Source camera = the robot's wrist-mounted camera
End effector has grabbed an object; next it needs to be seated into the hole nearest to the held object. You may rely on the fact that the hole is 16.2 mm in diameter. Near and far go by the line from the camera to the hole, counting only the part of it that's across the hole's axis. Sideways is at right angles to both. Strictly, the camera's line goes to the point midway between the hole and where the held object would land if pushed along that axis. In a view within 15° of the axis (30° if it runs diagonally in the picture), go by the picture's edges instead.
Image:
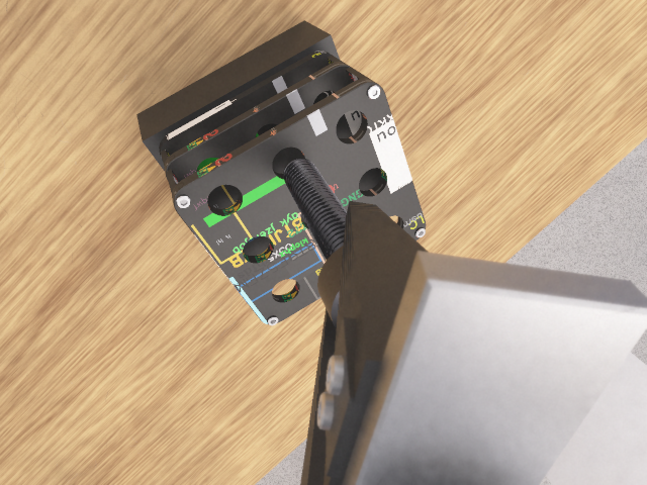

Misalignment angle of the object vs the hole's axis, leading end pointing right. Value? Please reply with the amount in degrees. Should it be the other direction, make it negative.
3
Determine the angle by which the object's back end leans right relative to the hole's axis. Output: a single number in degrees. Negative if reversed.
-3
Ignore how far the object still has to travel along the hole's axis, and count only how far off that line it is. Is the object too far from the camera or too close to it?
Too far from the camera, by 3.8 mm.
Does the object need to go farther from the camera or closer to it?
Closer to the camera, by 3.8 mm.
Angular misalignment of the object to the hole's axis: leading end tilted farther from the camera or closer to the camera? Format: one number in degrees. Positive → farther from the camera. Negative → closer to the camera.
3
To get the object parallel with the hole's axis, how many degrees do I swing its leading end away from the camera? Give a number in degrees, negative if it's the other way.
-3
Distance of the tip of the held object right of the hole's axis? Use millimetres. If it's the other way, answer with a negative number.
1.1
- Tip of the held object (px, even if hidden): [299, 173]
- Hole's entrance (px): [289, 163]
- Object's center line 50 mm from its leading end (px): [333, 229]
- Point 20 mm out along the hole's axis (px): [303, 182]
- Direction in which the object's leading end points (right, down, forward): [-0.30, -0.54, 0.79]
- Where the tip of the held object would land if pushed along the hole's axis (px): [295, 167]
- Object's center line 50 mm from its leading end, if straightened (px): [342, 229]
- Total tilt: 4°
